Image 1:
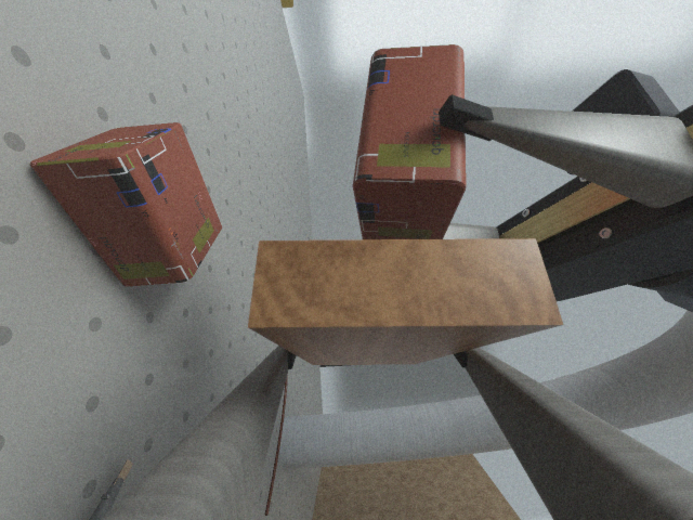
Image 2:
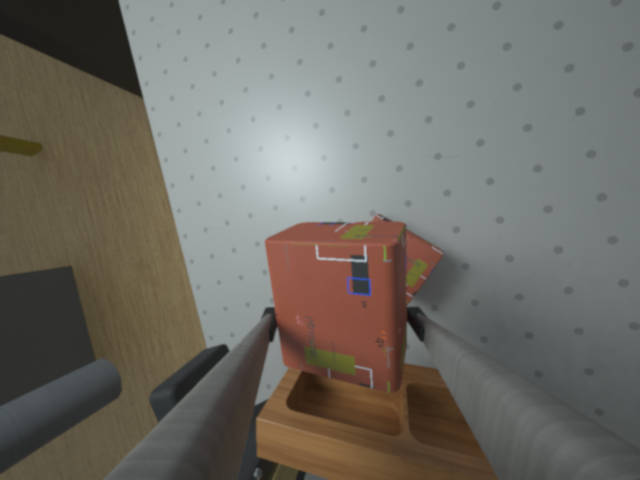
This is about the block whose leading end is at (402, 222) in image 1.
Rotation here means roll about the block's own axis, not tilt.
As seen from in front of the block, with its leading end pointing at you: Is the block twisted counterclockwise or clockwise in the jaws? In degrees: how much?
counterclockwise, 23.9 degrees
